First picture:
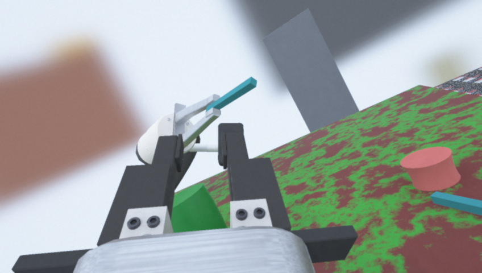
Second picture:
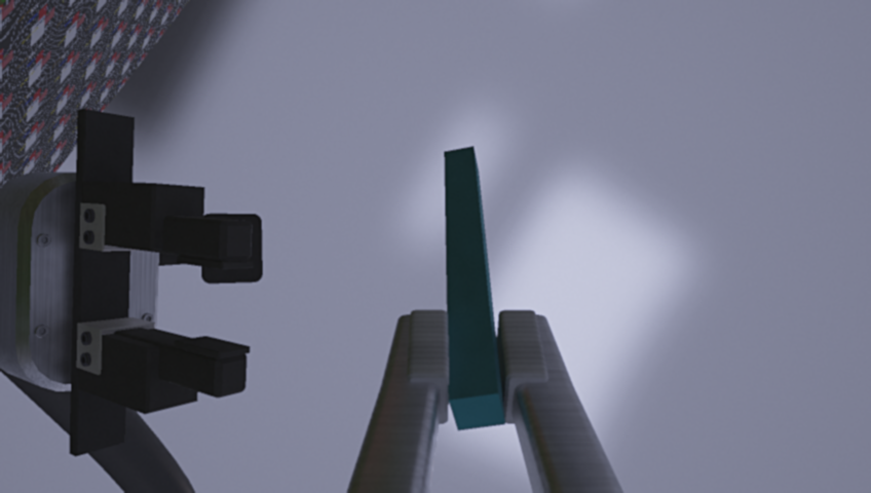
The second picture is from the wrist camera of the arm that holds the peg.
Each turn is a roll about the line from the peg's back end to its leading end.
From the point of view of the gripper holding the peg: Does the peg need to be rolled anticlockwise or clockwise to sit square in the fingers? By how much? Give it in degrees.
clockwise, 12 deg
